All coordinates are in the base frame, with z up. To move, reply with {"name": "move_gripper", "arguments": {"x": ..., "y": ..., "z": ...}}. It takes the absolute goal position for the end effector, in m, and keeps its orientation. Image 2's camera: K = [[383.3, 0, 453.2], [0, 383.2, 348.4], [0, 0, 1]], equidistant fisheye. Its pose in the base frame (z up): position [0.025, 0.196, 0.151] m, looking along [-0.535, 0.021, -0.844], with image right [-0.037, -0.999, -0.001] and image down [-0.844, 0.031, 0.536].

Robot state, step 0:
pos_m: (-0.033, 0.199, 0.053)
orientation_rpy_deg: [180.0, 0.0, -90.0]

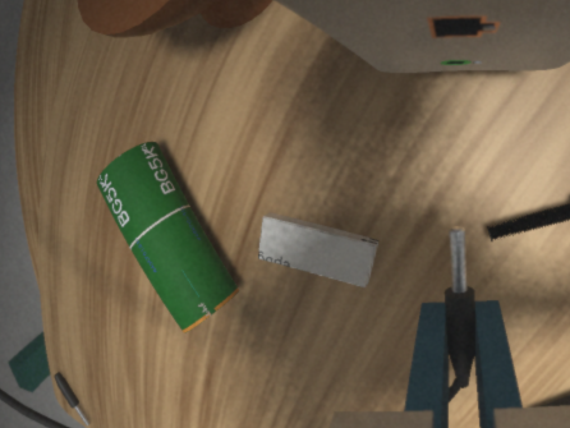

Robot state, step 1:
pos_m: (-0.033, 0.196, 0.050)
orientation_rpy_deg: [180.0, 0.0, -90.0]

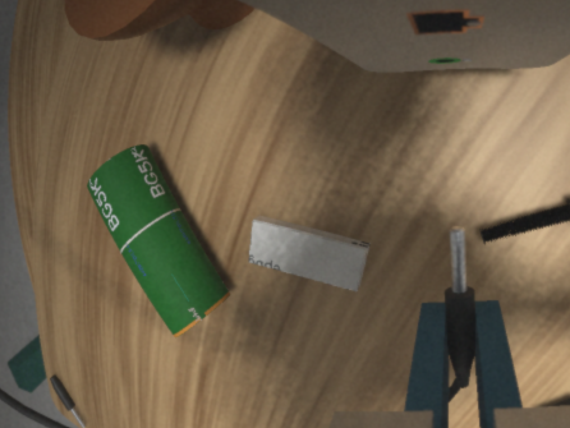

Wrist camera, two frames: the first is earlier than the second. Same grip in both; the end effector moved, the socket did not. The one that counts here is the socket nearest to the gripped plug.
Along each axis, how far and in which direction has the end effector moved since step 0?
(0.000, -0.003, -0.003)

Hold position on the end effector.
{"name": "move_gripper", "arguments": {"x": -0.033, "y": 0.196, "z": 0.050}}

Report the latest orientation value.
[180.0, 0.0, -90.0]
